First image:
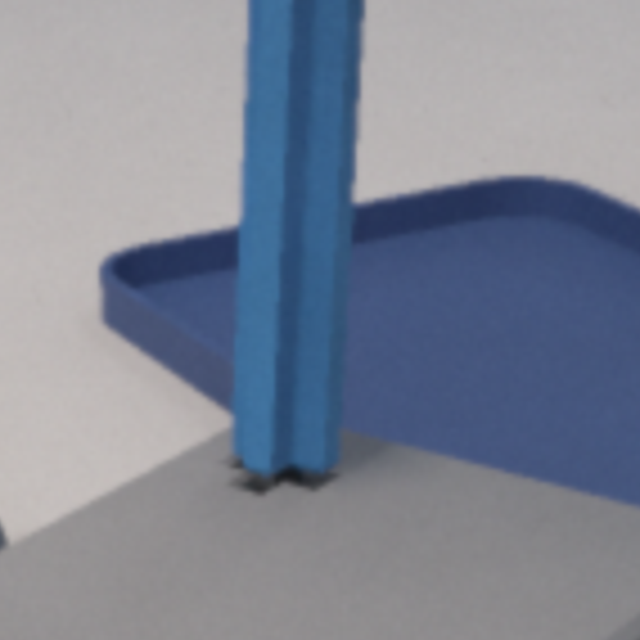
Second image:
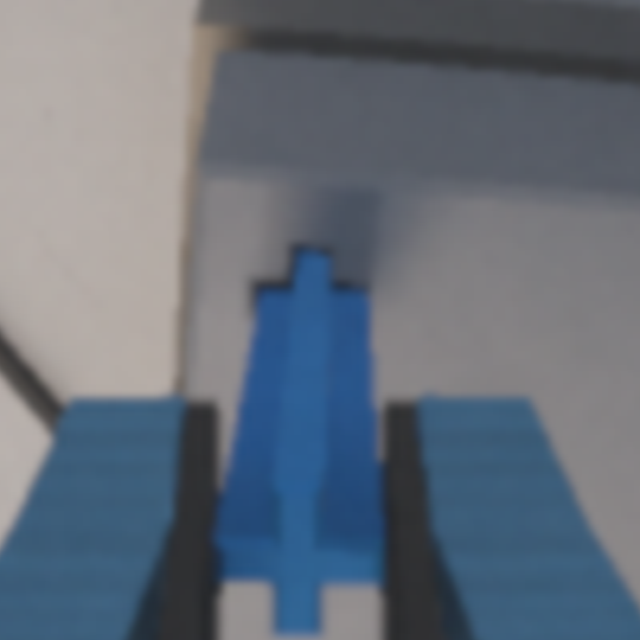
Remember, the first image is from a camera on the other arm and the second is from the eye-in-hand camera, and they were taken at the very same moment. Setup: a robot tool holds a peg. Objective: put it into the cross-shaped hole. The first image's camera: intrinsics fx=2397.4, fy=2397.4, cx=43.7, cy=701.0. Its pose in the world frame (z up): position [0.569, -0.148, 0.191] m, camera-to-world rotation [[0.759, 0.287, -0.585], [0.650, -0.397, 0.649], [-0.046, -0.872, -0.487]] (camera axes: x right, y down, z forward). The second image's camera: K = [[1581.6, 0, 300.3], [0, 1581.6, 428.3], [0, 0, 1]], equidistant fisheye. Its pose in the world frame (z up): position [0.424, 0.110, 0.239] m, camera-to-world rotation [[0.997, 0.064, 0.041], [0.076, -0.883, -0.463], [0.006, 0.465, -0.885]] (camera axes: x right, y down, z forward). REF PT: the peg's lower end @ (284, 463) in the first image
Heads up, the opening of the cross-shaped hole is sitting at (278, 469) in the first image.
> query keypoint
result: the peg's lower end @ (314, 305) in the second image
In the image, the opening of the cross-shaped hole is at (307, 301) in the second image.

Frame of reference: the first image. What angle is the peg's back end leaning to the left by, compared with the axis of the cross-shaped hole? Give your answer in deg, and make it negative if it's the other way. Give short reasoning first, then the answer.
Tip at (284, 463)
30 mm back along its center line: (297, 180)
If it were straight, that would be at (285, 189)
The difference has a component of 12.6 px to the right
At about 9.9 px/mm, that's 12.6 / 9.9 = 1.3 mm
Its back end leans asin(1.3 / 30) = 2° that way, so its tip points to the left
=> -2

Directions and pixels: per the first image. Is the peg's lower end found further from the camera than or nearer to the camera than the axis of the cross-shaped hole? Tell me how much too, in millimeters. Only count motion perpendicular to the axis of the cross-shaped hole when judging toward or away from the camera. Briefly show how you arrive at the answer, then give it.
The first image: tip at (284, 463), cross-shaped hole at (278, 469)
The second image: tip at (314, 305), cross-shaped hole at (307, 301)
Let g be the gap along the axis, d the offset away from the first image's camera, and s the offset to the right in the first image
s ≈ 0.6 mm
In the first image it looks 0.6 mm out along the axis: 0.91 g + 0.4 d = 0.6
In the second image it looks 0.4 mm out along the axis: 0.39 g - 0.8 d - 0.46 s = 0.4
Solving: g = 0.8 mm, d = -0.4 mm
=> 0.4 mm nearer

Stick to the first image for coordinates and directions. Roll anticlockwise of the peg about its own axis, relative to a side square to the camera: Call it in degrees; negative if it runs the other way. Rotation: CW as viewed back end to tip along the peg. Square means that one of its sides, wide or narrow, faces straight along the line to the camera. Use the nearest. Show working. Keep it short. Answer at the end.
Across its tip, its midline runs from (244, 455) to (325, 471)
Square to the camera, that would run from (237, 461) to (331, 465)
So it's rolled about 30° clockwise
=> -30

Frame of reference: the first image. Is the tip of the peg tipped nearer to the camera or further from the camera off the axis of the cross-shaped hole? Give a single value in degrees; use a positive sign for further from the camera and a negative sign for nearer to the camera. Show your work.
If it were straight, the peg would be seen about 66° from end-on
It's seen about 74° from end-on
Its back end leans 74 - 66 = 8° further from the camera, so its tip points nearer to the camera
=> -8
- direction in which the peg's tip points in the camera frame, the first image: [-0.01, 0.93, 0.37]
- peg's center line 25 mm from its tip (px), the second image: (309, 380)
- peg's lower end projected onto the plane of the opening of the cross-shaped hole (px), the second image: (314, 302)
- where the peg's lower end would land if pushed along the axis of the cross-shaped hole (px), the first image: (284, 470)
